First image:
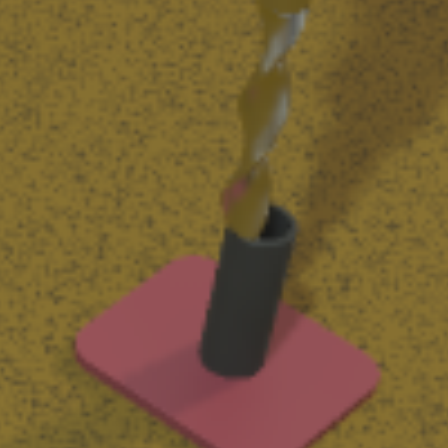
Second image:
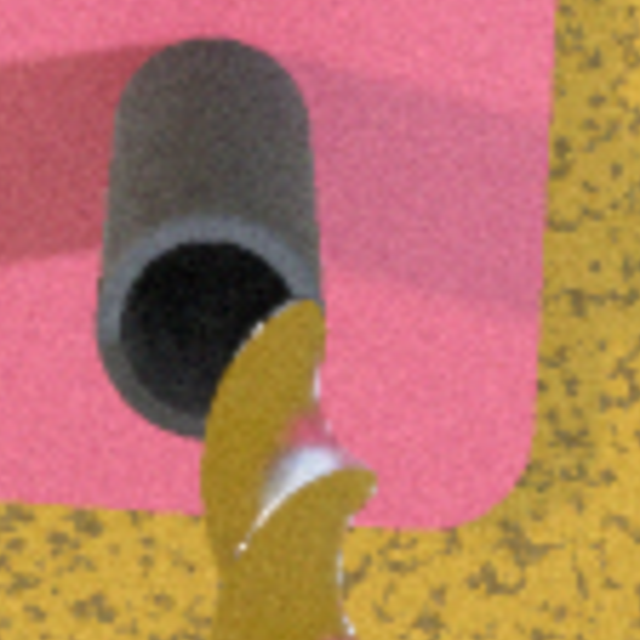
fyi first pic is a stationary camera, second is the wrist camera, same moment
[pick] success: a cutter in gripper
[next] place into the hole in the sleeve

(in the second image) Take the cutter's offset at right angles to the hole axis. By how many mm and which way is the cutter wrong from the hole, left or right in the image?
4.9 mm right

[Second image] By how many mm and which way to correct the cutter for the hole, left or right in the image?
4.9 mm left

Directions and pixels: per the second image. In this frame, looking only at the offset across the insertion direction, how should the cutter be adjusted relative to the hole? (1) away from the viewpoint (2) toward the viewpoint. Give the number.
2
